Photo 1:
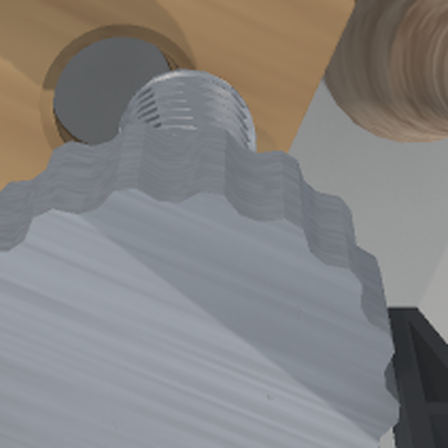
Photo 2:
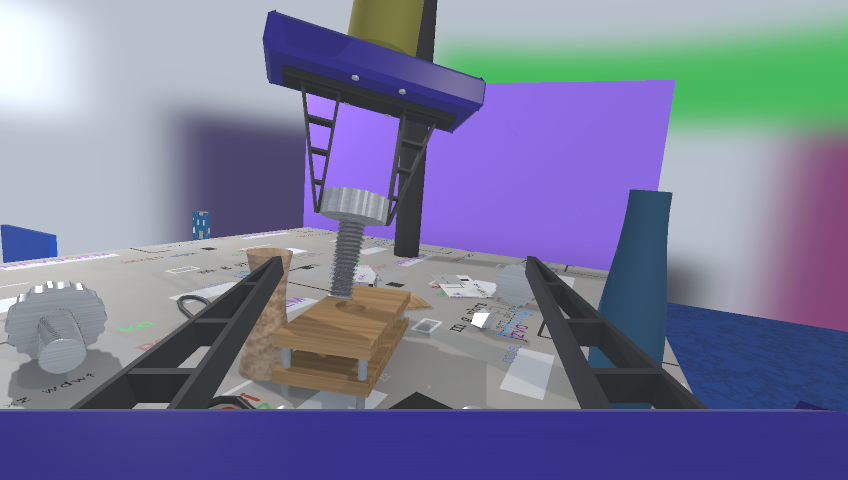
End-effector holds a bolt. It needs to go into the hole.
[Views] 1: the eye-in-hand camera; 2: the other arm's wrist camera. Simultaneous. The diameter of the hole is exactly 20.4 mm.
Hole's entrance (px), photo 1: (123, 107)
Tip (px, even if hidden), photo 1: (187, 131)
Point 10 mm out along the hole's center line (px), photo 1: (127, 115)
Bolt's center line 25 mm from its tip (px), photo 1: (181, 202)
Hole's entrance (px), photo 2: (352, 305)
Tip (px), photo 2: (339, 298)
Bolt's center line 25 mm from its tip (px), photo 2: (345, 262)
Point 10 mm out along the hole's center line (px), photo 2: (353, 292)
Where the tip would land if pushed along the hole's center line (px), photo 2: (339, 304)
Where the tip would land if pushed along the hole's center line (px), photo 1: (184, 127)
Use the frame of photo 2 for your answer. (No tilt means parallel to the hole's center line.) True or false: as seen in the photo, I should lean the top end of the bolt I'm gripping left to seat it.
True
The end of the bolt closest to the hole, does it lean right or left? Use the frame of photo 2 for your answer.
It leans left.
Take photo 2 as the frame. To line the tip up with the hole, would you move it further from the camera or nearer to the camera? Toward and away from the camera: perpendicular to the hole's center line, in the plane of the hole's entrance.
Nearer
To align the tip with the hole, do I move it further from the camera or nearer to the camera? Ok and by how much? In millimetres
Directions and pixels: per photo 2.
2 mm nearer
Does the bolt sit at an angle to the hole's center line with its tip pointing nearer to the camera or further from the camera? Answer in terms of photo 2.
Nearer
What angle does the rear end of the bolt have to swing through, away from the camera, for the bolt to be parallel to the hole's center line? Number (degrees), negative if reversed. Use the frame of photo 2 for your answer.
-15.4
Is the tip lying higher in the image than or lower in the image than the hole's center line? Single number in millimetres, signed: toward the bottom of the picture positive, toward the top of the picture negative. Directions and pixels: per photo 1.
+3
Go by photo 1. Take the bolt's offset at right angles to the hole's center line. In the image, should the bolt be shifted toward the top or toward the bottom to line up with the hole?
Toward the top
